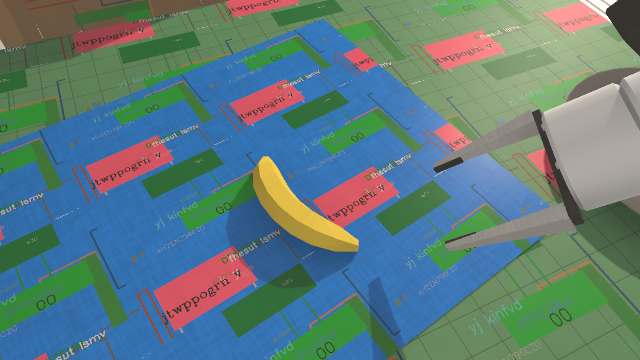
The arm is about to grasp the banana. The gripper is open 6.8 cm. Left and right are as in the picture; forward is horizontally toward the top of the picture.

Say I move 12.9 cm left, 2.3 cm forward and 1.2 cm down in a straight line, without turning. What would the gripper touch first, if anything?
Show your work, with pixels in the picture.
Path of the gripper's tip: [440, 205] to [278, 187]
Height above the table: 5.0 cm to 3.8 cm
Nothing is in the way.
Answer: Nothing
